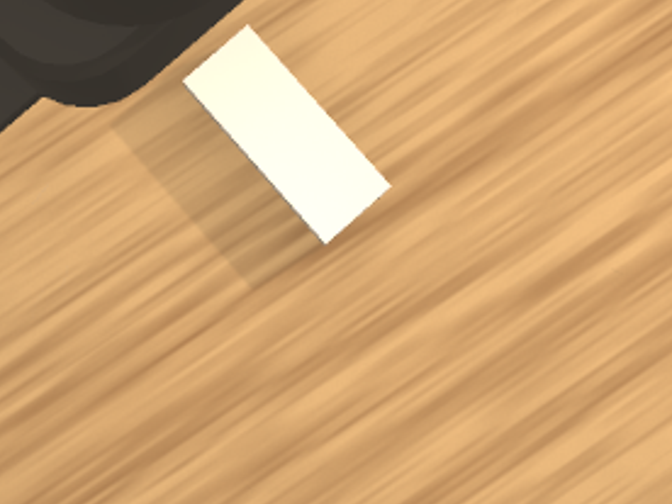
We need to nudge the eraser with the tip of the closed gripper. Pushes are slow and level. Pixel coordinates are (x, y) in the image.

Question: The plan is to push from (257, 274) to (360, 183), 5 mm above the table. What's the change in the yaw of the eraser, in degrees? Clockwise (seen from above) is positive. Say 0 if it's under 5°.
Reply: -40
